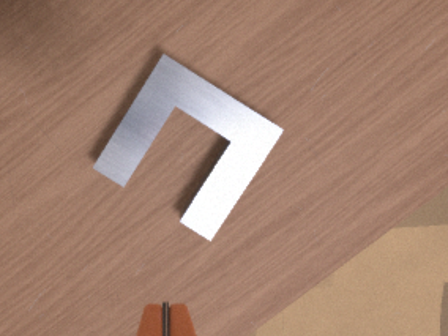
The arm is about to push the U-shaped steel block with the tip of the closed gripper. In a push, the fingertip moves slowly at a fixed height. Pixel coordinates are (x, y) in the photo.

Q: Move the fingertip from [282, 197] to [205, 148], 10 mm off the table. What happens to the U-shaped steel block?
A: It slides along with almost no turn.
